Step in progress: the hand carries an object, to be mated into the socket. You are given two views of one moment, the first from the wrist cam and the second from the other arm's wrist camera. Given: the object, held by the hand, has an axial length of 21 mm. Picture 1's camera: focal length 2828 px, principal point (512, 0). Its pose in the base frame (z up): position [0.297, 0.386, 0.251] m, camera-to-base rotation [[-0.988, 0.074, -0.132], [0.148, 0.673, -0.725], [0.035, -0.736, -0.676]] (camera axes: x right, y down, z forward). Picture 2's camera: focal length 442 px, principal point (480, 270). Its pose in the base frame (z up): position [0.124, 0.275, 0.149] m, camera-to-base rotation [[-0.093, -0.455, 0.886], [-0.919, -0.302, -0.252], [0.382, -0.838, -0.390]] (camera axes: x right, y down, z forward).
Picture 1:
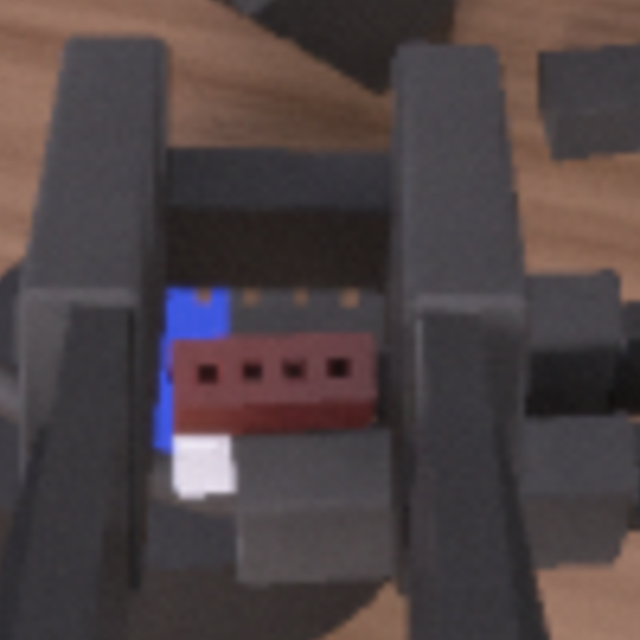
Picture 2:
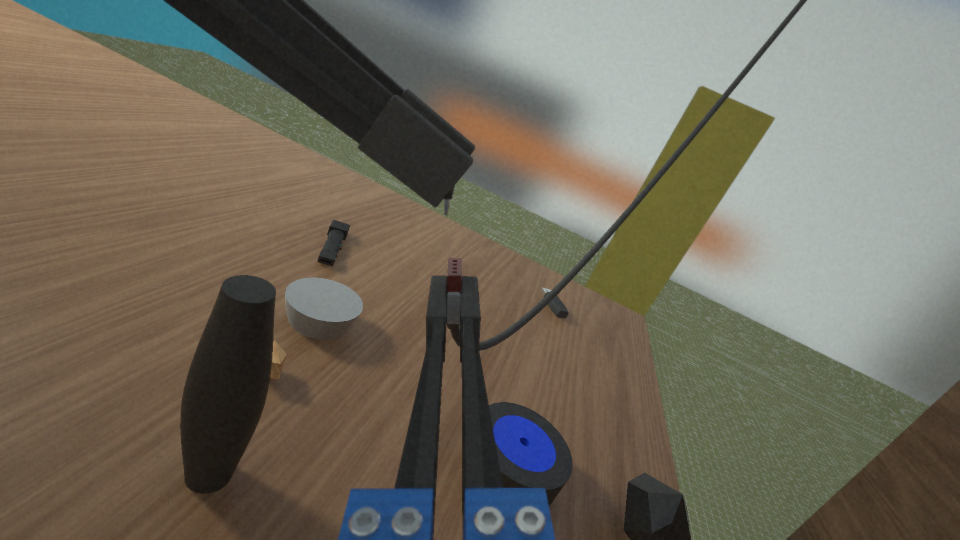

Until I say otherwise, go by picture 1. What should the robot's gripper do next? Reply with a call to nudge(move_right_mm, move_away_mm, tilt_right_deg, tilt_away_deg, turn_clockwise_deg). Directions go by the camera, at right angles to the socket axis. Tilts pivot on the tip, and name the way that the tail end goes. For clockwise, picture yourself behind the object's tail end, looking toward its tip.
nudge(-0.1, 3.6, 0, 0, -3)
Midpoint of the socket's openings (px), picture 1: (273, 369)
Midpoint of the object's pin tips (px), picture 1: (276, 298)
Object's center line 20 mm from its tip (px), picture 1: (279, 185)
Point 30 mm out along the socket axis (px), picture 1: (277, 221)
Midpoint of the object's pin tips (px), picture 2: (447, 210)
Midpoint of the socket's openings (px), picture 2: (454, 266)
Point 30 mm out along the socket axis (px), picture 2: (456, 196)
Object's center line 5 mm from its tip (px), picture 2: (447, 197)
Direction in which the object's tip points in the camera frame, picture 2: [-0.05, 0.89, 0.45]
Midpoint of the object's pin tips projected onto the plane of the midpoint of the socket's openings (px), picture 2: (446, 265)
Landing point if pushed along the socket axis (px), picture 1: (273, 411)
